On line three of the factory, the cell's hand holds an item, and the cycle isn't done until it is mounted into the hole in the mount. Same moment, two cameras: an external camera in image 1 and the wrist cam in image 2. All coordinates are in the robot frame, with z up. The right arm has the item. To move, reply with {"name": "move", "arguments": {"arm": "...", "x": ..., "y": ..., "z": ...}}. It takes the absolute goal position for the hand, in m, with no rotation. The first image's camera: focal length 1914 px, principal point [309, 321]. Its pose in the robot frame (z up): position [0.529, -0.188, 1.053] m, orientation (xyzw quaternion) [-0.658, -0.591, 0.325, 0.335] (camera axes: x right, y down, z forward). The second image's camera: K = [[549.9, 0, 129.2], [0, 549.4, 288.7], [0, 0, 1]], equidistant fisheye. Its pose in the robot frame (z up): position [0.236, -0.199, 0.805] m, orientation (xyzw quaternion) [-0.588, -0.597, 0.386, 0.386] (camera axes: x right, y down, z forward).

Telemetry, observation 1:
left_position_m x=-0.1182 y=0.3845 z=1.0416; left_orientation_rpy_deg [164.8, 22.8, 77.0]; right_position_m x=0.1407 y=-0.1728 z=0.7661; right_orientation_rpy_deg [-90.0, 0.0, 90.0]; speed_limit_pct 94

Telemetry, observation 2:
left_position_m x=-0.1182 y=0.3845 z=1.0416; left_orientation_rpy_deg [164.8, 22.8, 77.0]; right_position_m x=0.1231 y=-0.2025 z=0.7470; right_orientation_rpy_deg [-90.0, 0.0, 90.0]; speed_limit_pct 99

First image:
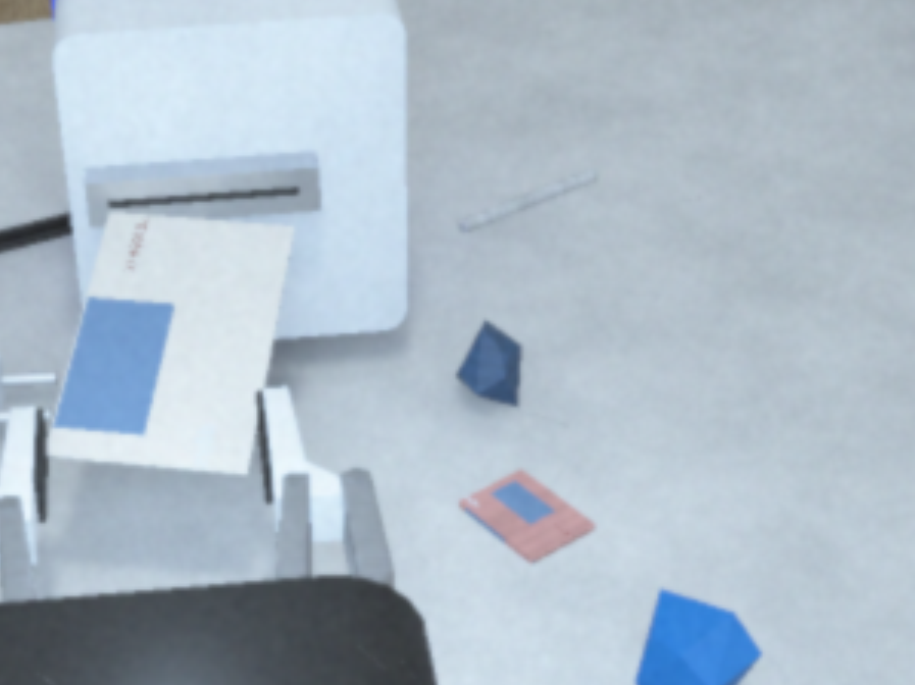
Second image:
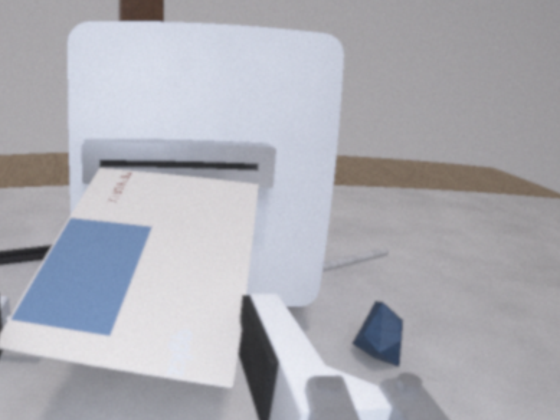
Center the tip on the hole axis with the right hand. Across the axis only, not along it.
{"name": "move", "arguments": {"arm": "right", "x": 0.1231, "y": -0.2013, "z": 0.7495}}
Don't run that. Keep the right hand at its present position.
{"name": "move", "arguments": {"arm": "right", "x": 0.1231, "y": -0.2025, "z": 0.7470}}
